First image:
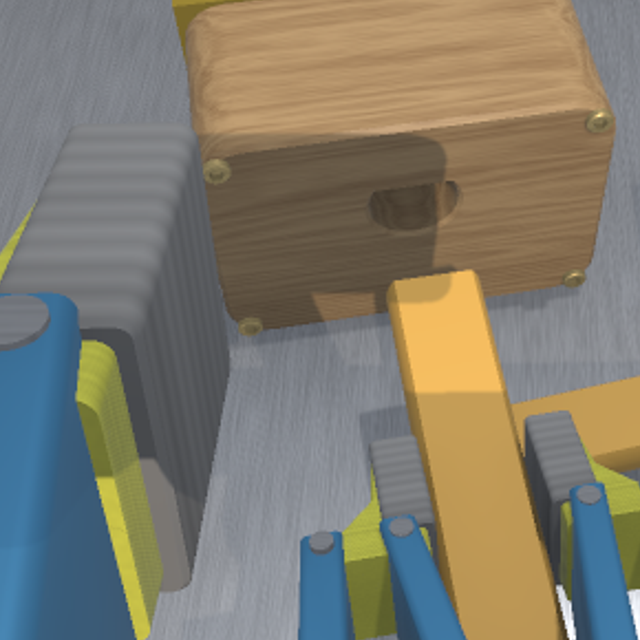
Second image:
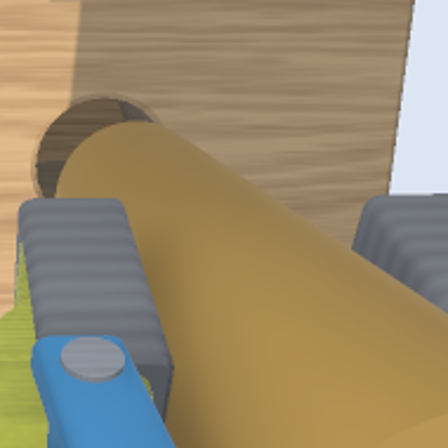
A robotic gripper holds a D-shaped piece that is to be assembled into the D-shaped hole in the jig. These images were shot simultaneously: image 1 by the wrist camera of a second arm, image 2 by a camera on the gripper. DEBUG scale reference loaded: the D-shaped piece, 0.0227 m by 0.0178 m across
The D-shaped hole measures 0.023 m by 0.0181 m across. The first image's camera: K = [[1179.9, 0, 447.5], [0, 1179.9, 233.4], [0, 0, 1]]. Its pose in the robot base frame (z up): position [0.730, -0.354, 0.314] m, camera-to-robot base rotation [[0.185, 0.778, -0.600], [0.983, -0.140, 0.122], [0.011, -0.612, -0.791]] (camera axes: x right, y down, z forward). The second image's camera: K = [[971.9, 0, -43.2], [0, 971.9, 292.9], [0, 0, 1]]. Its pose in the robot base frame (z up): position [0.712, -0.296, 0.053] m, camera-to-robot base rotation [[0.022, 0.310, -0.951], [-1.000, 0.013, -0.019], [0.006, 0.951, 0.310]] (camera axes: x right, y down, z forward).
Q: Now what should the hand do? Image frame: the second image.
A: It's lined up and straight, so guide it straight in.
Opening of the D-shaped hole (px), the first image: (414, 205)
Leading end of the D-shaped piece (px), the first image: (433, 291)
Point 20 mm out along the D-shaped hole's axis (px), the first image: (428, 268)
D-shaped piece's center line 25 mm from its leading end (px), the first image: (452, 380)
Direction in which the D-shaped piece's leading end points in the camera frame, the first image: [-0.18, -0.77, 0.61]
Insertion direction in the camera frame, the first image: [-0.19, -0.78, 0.60]
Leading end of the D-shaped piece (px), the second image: (131, 198)
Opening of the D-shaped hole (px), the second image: (102, 165)
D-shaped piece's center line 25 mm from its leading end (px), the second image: (171, 243)
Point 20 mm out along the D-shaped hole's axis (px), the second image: (123, 189)
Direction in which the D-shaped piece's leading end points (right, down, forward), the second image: [-0.02, -0.32, 0.95]
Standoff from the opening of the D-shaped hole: 26.7 mm
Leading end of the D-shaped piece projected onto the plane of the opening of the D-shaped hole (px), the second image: (102, 164)
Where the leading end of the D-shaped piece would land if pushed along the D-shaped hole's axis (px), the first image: (414, 205)
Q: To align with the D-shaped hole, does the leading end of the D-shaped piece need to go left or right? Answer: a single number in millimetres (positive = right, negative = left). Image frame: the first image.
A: 0.0
